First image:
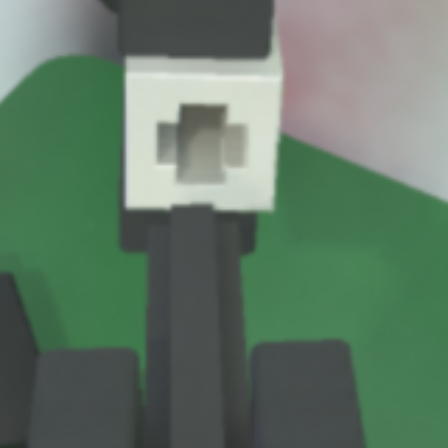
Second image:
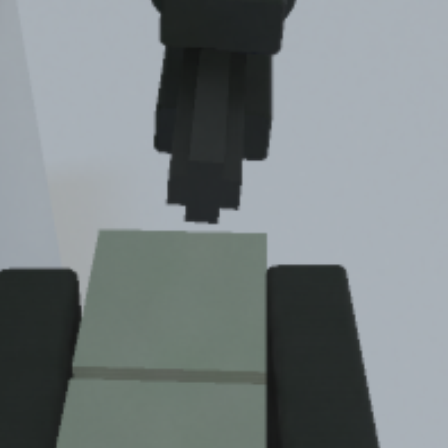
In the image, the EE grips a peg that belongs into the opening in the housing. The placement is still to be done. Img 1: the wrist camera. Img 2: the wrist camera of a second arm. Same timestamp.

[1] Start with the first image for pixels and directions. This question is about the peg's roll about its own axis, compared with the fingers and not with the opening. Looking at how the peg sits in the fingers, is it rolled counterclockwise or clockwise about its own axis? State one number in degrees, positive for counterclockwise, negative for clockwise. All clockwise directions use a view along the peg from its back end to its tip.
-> 0.0
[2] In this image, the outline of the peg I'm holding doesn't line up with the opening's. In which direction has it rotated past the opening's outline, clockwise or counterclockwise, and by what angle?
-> Counterclockwise, 4.1°.
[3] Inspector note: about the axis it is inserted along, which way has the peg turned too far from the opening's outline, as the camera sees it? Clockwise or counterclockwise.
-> counterclockwise
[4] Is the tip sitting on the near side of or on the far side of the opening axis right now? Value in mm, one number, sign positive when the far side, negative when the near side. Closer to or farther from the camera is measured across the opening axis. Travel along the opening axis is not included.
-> -1
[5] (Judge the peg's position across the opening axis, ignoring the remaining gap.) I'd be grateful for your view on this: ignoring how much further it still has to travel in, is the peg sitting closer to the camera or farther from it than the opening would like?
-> closer
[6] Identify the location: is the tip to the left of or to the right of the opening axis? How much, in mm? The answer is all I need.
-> left, 1 mm
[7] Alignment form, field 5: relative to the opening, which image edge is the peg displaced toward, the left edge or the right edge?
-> Left edge
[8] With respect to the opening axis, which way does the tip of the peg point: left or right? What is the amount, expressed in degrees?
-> 0.0°
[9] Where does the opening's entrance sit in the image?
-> (201, 146)
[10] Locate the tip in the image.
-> (193, 241)
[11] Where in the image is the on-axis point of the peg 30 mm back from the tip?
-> (197, 417)
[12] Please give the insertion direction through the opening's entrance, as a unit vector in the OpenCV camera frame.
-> [-0.03, -0.65, 0.76]
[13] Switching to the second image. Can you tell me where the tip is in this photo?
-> (203, 192)
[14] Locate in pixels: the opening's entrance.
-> (183, 294)
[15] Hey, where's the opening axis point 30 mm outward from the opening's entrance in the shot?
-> (196, 158)
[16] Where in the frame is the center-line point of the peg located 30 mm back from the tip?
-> (212, 84)
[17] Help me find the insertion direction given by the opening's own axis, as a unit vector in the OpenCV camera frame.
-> [-0.05, 0.65, -0.76]
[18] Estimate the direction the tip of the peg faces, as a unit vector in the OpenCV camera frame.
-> [-0.05, 0.65, -0.76]
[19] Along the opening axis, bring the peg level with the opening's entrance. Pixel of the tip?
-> (194, 303)
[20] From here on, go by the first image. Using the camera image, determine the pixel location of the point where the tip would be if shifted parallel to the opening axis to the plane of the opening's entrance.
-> (191, 136)
